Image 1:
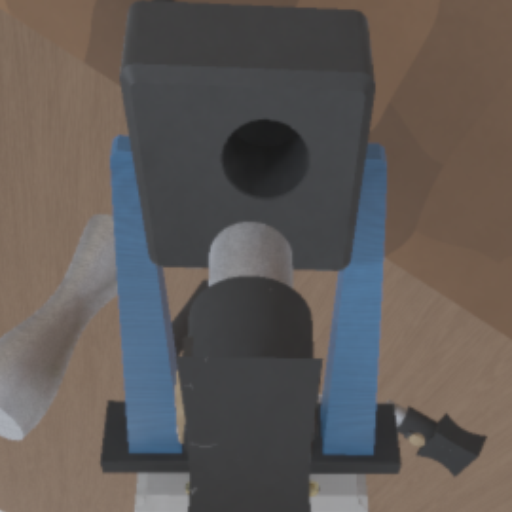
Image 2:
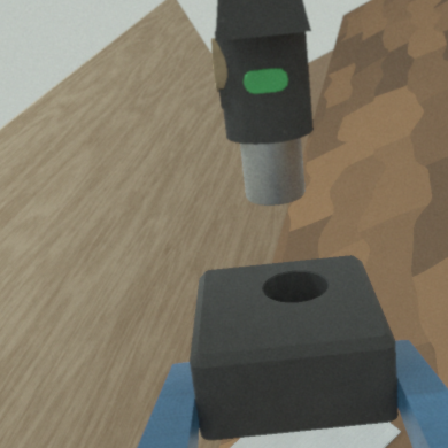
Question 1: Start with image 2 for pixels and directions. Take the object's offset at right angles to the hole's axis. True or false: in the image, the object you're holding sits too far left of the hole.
True
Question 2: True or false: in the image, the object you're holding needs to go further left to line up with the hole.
False
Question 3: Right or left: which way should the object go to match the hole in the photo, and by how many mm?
Right, 2.5 mm
